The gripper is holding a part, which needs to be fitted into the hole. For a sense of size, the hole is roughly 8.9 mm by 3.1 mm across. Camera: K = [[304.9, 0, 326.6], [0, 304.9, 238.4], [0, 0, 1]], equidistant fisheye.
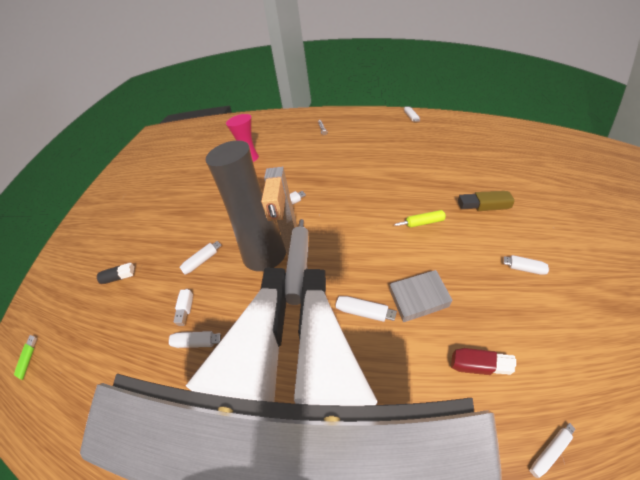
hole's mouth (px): (272, 211)
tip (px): (302, 224)
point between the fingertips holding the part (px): (295, 278)
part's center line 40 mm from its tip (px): (294, 291)
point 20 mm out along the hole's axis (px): (267, 242)
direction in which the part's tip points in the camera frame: [0.03, -0.73, 0.68]
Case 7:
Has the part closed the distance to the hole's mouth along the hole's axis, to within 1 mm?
yes
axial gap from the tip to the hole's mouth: 0.3 mm
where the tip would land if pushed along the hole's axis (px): (302, 224)
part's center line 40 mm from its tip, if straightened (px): (298, 293)
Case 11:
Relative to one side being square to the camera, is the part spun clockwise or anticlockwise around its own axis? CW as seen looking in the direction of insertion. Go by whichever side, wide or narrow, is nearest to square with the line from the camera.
anticlockwise
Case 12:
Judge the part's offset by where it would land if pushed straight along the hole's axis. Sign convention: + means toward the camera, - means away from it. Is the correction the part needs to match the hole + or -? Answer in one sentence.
The correction is +.
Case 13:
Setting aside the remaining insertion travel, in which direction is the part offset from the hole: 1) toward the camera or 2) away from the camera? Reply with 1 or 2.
2
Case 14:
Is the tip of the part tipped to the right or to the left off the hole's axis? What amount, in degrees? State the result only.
right, 3.0 degrees
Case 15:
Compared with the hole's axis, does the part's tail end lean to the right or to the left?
left
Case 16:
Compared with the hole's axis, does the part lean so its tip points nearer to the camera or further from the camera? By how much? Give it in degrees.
further, 1.4 degrees
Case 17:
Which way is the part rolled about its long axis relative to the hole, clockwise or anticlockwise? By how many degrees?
clockwise, 5.2 degrees
